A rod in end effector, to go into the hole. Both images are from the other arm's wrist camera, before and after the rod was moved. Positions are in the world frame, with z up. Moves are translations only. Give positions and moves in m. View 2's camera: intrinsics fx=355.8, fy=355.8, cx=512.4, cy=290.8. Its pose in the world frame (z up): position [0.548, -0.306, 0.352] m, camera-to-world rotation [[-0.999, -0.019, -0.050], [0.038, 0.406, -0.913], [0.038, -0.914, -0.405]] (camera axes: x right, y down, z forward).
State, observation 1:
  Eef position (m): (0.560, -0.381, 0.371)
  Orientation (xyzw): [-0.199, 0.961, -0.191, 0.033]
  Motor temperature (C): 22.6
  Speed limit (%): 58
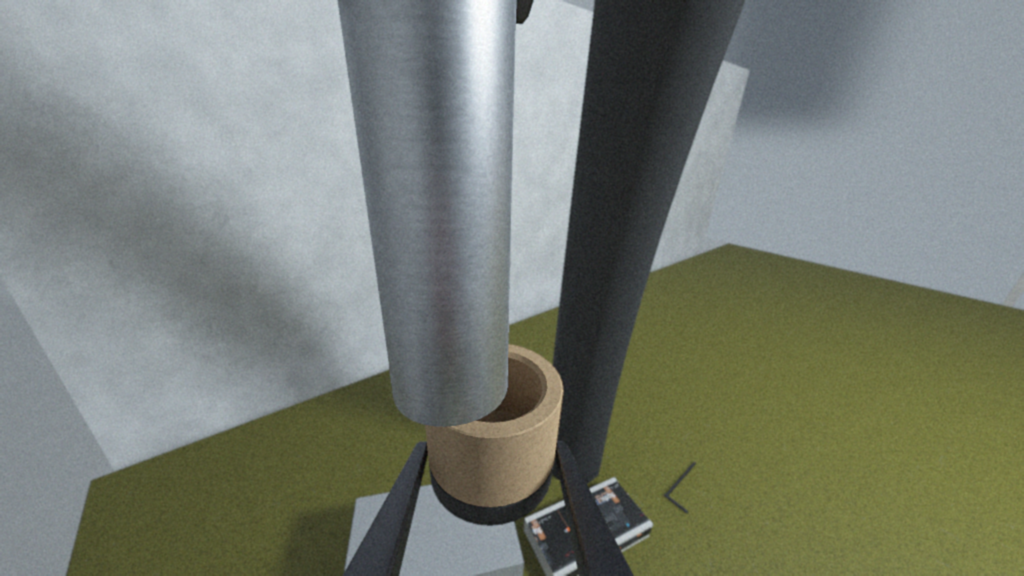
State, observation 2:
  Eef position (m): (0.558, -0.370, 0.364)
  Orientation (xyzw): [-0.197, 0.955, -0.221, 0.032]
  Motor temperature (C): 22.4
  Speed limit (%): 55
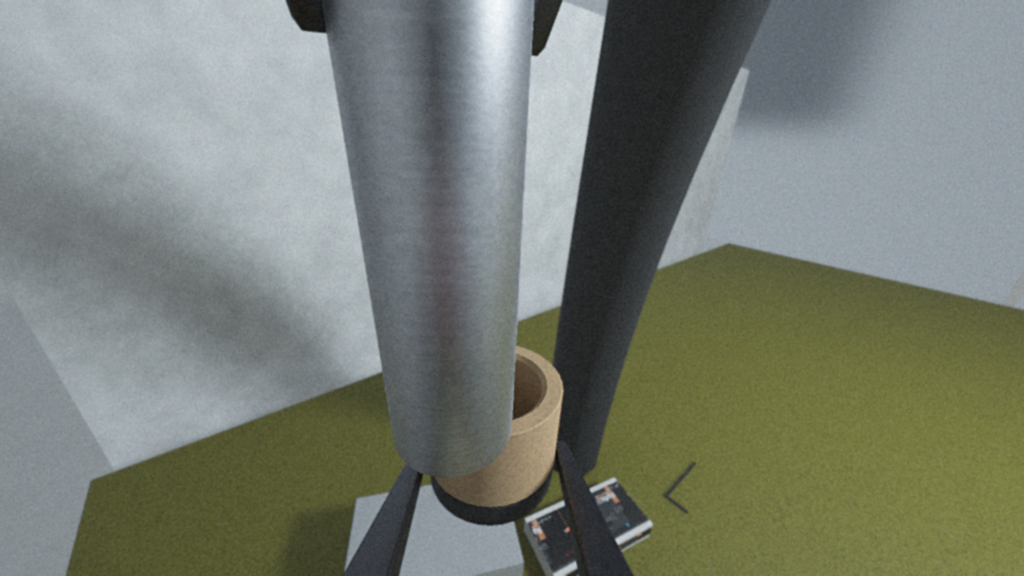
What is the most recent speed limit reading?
55%
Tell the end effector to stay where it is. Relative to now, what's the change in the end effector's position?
(0.000, 0.000, 0.000)
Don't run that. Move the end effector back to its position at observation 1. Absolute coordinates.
(0.560, -0.381, 0.371)
